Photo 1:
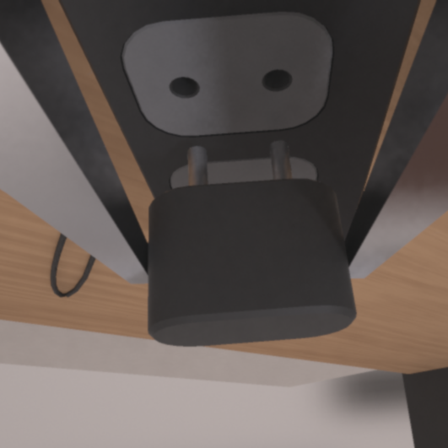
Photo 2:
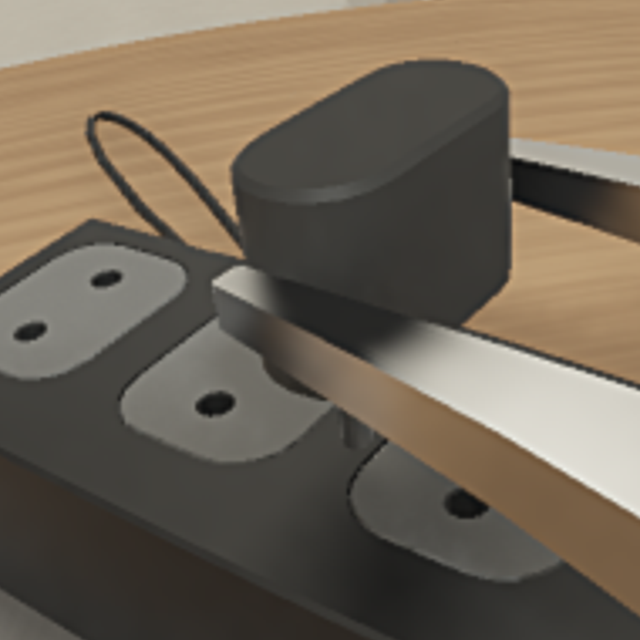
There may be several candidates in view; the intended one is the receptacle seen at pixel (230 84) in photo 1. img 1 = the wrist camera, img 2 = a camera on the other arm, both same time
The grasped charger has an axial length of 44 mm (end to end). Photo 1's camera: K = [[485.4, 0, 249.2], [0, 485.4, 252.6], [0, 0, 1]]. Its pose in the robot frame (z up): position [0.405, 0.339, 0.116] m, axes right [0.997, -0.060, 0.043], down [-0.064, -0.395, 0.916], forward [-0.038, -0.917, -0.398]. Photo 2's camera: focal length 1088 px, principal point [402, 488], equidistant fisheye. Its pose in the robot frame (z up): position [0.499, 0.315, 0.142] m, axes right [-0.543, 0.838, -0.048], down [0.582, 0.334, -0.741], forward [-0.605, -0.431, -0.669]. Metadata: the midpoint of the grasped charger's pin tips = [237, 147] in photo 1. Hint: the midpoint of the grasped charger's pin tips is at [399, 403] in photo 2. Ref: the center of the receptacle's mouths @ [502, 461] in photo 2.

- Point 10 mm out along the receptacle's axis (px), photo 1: [232, 124]
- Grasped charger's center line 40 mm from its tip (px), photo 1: [251, 312]
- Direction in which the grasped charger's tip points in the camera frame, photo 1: [-0.08, -0.91, 0.41]
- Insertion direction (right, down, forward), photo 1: [-0.04, -0.92, 0.40]
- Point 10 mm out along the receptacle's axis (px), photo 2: [503, 403]
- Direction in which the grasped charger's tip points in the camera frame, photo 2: [0.06, 0.72, 0.69]
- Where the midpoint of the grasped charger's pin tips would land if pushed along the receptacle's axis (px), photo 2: [400, 423]
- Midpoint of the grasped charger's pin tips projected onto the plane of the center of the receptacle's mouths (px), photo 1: [237, 134]
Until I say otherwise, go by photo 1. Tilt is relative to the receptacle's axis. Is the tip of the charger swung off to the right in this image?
No.
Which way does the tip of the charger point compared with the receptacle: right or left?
Left
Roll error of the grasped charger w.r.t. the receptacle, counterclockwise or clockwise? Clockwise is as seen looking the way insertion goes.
Clockwise
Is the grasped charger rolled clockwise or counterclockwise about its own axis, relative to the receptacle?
Clockwise
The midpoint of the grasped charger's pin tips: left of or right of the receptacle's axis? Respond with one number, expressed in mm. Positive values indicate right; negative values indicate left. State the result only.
1.0
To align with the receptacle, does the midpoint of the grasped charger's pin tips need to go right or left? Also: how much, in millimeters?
Left, 1.0 mm
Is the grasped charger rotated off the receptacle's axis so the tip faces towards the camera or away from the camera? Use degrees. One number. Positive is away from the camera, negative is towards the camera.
1
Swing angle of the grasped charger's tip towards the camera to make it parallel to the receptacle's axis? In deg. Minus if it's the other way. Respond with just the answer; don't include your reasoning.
1
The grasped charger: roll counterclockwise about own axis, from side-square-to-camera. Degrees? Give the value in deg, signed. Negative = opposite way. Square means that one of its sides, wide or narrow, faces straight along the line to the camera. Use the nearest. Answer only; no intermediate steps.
-1
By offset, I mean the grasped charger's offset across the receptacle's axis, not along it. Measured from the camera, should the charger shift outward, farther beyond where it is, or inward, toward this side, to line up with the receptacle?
Inward
